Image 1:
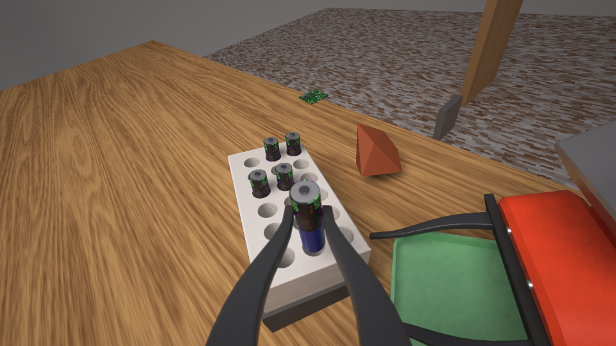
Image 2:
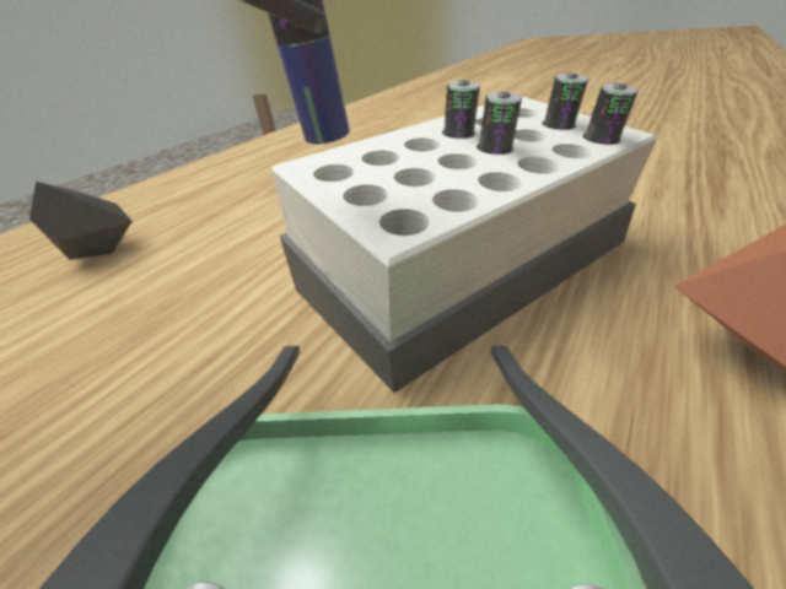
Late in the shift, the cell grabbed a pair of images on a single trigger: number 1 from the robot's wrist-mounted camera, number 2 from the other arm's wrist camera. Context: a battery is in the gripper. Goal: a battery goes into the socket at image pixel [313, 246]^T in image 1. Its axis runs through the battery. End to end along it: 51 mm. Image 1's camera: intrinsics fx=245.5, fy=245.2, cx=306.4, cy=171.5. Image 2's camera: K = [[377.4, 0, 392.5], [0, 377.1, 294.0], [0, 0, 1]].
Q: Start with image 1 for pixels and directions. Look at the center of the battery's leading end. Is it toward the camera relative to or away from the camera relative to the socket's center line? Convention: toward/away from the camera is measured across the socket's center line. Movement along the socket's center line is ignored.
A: toward

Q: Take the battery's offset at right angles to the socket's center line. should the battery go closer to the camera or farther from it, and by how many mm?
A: farther from the camera, 10.5 mm

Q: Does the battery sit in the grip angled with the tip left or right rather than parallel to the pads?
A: right

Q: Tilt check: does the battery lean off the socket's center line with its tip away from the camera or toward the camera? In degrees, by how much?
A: 6.6 deg away

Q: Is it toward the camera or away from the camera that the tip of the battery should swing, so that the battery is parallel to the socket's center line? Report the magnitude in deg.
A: 6.6 deg toward

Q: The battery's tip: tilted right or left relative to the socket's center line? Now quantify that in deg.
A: 3.7 deg right

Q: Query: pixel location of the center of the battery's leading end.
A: (313, 241)

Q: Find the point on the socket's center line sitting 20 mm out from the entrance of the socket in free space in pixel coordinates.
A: (312, 228)

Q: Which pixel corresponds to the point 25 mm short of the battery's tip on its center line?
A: (309, 219)

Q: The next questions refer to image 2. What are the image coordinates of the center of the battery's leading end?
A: (327, 136)

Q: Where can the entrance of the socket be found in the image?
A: (365, 194)

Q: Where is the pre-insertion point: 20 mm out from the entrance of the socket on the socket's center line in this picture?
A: (361, 137)

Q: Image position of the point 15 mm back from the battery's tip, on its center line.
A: (314, 82)

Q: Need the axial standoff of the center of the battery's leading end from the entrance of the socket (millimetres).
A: 21.5

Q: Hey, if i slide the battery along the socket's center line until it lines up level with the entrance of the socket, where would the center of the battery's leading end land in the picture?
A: (336, 199)

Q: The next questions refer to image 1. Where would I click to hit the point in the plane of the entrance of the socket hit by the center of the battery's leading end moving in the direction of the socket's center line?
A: (314, 259)

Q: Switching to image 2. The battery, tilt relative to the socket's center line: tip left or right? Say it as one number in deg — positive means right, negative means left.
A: 7.1

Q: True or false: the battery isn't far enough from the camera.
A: True

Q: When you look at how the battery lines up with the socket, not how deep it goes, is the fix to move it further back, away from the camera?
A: Yes
